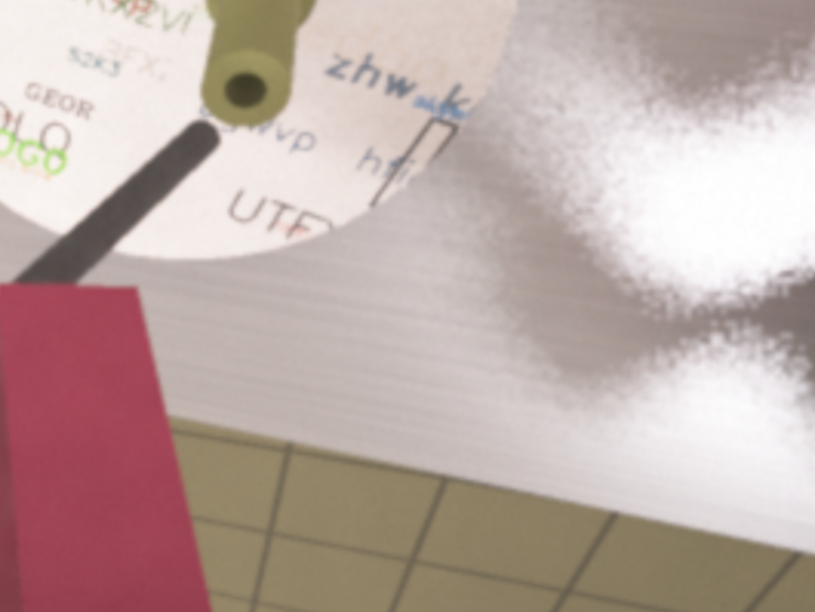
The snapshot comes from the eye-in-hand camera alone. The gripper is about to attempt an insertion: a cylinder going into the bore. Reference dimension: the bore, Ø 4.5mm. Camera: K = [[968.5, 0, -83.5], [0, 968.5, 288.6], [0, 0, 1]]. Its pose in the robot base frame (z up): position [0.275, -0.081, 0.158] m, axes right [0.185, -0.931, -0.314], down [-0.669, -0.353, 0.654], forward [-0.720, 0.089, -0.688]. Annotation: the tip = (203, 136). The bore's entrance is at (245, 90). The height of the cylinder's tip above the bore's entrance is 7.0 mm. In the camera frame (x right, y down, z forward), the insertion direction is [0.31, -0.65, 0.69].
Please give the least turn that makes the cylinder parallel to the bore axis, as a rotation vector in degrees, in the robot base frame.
[21, 3, 0]

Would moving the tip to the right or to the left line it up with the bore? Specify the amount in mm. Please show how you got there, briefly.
Tip at (203, 136), bore at (245, 90)
Gap along the axis ≈ 7.0 mm
Pushed straight in, it lands at (209, 102)
Its miss has a component of 32.7 px to the left
Scale that way ≈ 9.36 px/mm
Offset = 32.7 / 9.36 = 3.5 mm
Final answer: Right, 3.5 mm

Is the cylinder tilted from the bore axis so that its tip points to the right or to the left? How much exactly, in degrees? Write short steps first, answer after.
Tip at (203, 136)
20 mm back along its center line: (105, 226)
If it were straight, that would be at (179, 253)
The difference has a component of 77.5 px to the left
At about 10.83 px/mm, that's 77.5 / 10.83 = 7.2 mm
Its rear end leans asin(7.2 / 20) = 21° that way, so its tip points to the right
Final answer: Right, 21°

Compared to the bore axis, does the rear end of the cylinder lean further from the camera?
No

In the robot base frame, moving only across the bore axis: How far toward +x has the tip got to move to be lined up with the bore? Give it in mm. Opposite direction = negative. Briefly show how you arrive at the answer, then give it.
Move to the right ≈ 3.5 mm, along [0.25, -0.97, 0.00]
Move further from the camera ≈ -2.0 mm, along [-0.97, -0.25, 0.00]
x: 3.5 × 0.25 + -2.0 × -0.97 = 2.8 mm
Final answer: 2.8

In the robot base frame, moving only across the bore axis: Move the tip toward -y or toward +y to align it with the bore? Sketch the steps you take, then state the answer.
Move to the right ≈ 3.5 mm, along [0.25, -0.97, 0.00]
Move further from the camera ≈ -2.0 mm, along [-0.97, -0.25, 0.00]
y: 3.5 × -0.97 + -2.0 × -0.25 = -2.9 mm
Final answer: -y

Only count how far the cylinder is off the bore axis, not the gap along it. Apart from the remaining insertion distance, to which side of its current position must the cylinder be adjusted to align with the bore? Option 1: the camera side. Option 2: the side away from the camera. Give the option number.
1

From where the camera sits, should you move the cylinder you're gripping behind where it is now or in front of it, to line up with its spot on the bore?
In front

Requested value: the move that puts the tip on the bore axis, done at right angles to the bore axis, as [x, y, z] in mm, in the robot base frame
[2.8, -2.9, 0.0]

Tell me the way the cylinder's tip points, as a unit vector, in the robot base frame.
[0.05, -0.36, -0.93]

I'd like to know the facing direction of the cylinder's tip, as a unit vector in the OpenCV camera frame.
[0.63, -0.52, 0.57]
